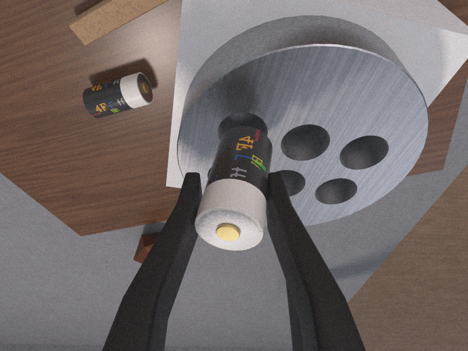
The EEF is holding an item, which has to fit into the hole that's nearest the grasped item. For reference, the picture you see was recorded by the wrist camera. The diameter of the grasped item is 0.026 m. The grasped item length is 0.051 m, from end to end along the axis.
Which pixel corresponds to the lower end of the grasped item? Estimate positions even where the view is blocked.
(245,147)

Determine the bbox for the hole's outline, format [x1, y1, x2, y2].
[217, 112, 267, 151]

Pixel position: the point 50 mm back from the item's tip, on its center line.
(228,231)

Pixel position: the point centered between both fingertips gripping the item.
(234,188)

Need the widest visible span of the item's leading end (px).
53 px

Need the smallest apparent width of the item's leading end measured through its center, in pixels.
41 px

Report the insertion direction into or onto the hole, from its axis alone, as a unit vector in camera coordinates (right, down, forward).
[0.00, -0.74, 0.67]

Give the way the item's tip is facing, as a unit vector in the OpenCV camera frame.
[0.16, -0.68, 0.71]

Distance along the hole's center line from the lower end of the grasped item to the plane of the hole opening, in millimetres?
15.3 mm

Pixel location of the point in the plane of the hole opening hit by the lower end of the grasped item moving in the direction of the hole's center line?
(245,127)

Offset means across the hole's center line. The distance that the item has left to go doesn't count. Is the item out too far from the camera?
No

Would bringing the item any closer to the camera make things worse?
Yes

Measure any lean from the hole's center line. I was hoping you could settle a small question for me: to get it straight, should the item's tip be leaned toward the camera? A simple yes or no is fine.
Yes

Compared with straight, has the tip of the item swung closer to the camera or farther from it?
farther

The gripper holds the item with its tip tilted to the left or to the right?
The tip is tilted to the right.

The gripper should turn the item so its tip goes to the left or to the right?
So the tip goes to the left.
